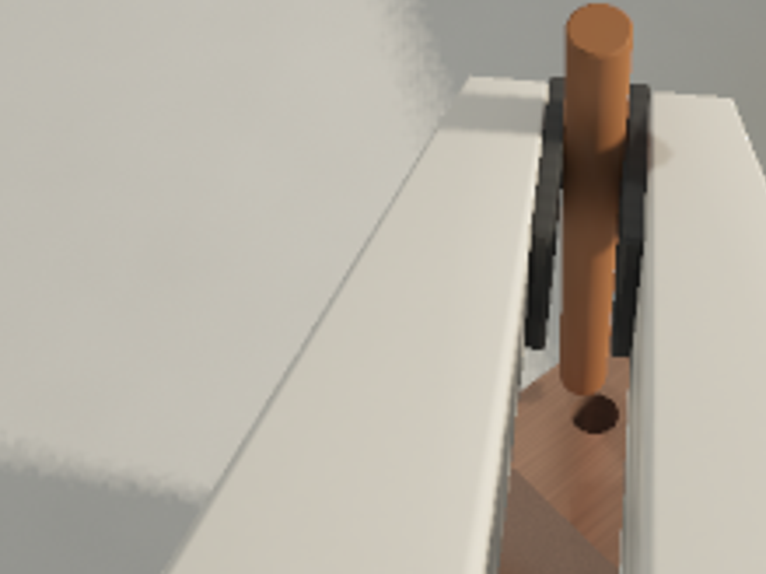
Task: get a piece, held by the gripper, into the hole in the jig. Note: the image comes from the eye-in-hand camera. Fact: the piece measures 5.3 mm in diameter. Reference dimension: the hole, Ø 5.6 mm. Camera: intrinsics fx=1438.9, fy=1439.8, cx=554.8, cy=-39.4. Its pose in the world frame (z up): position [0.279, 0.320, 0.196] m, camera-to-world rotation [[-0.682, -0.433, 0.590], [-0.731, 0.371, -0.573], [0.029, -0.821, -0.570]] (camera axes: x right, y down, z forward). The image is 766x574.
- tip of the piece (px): (582, 373)
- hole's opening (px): (594, 413)
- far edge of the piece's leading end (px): (584, 351)
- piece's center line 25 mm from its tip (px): (587, 273)
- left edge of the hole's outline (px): (570, 411)
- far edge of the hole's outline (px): (595, 393)
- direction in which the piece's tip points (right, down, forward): [0.00, 0.62, 0.78]
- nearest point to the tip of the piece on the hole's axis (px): (596, 393)
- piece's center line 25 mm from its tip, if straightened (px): (592, 214)
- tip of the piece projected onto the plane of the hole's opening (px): (581, 393)
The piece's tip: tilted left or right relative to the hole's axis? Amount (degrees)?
0 deg
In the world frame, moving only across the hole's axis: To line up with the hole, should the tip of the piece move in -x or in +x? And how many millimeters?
3.0 mm -x
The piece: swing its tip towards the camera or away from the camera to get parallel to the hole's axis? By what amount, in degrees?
17 deg towards
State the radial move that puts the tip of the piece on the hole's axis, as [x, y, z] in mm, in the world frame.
[-3.0, 0.8, 0.0]
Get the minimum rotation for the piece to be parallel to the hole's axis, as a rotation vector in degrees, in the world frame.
[12, 11, 0]
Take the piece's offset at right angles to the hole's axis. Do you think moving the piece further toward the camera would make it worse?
No
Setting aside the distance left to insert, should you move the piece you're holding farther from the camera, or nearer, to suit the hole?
Nearer
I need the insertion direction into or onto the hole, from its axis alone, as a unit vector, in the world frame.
[0.00, 0.00, -1.00]
